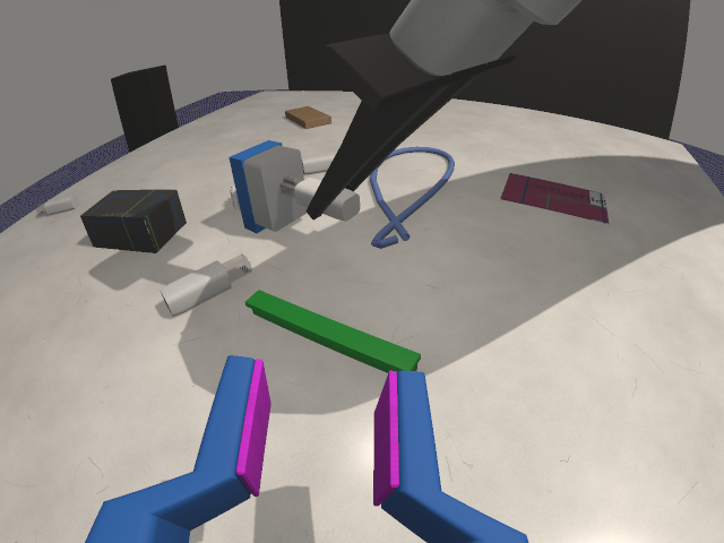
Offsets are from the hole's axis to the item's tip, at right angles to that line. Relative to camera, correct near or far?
Far
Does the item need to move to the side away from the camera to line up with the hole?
Yes
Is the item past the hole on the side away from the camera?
No
